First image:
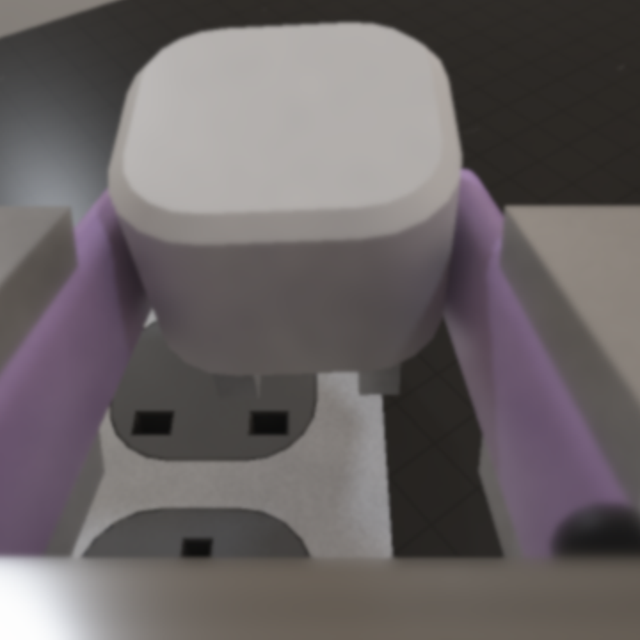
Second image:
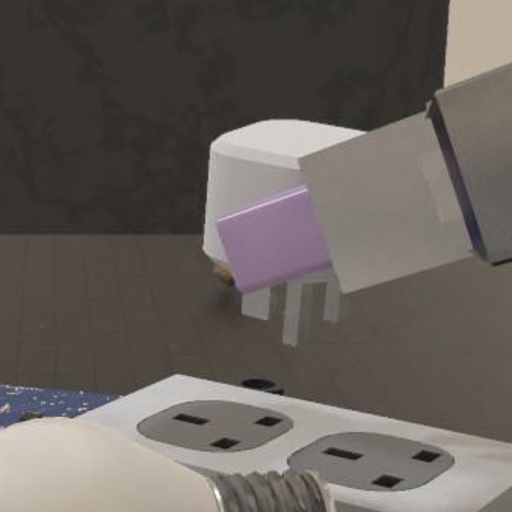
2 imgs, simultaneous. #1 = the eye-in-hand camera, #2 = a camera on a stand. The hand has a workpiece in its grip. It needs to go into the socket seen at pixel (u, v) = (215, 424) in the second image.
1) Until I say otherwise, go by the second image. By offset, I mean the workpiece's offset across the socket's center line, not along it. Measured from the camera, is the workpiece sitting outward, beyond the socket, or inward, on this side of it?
Outward

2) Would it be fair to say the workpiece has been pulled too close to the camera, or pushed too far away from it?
pushed

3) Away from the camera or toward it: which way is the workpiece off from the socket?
away

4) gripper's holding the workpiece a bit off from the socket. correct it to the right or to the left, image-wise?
to the left

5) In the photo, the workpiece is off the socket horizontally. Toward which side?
The right side

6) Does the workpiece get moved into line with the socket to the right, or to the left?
left

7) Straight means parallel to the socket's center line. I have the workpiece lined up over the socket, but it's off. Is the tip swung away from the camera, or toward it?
Away from the camera.

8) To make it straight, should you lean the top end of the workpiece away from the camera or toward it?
away

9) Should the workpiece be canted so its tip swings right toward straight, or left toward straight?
Right

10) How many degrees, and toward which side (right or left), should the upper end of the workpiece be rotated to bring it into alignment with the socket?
2° to the left

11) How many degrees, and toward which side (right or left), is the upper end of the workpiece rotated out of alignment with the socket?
2° to the right
